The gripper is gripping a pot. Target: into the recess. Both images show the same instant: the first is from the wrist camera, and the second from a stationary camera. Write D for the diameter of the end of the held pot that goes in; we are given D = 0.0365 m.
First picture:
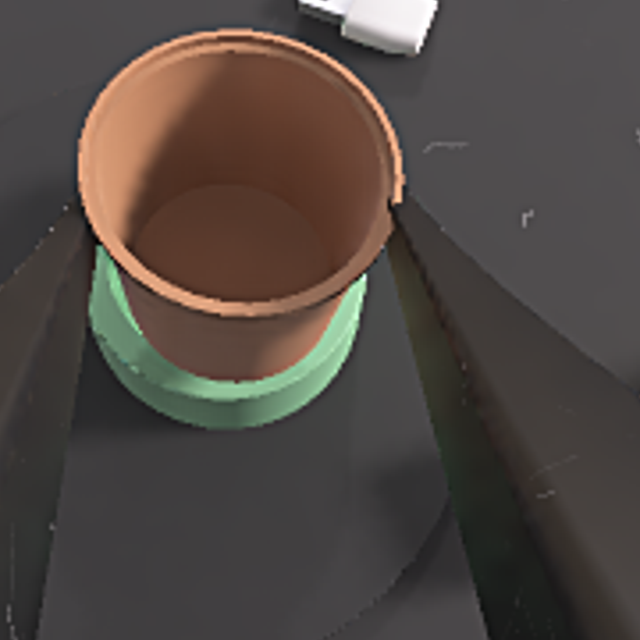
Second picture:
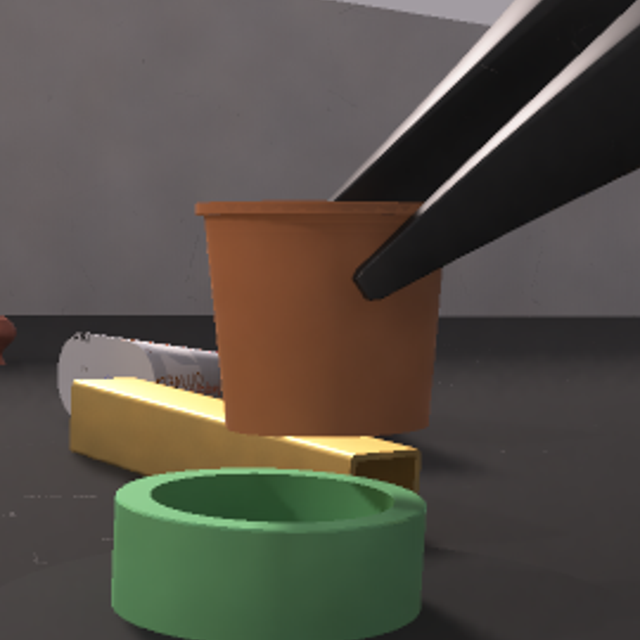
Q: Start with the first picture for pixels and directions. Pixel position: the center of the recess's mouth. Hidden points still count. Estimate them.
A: (218, 248)
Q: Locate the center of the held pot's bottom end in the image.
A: (229, 276)
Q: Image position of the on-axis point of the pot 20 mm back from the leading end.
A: (233, 222)
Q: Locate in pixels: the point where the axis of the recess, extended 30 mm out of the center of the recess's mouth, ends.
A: (212, 176)
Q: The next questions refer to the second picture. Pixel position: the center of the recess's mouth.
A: (273, 496)
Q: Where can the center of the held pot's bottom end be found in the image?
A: (328, 425)
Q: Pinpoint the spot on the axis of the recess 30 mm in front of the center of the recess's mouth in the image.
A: (282, 329)
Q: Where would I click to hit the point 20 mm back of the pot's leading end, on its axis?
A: (327, 315)
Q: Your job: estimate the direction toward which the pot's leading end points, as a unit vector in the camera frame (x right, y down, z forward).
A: [0.00, 1.00, 0.07]
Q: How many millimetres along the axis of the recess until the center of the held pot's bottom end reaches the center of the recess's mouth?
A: 12.3 mm
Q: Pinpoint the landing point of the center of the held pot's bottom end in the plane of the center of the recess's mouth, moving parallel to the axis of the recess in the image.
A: (324, 492)
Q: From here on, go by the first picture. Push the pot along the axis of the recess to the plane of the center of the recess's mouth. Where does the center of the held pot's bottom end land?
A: (231, 301)
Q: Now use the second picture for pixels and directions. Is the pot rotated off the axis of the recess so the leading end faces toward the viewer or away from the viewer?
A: Toward
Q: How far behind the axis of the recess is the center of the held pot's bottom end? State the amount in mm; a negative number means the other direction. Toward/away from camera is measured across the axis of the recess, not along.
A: 5.2
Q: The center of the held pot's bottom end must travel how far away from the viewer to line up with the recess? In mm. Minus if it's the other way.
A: -5.2
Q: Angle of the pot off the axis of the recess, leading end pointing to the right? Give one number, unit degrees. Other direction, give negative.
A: 3.4
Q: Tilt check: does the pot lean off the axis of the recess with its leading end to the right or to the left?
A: Right
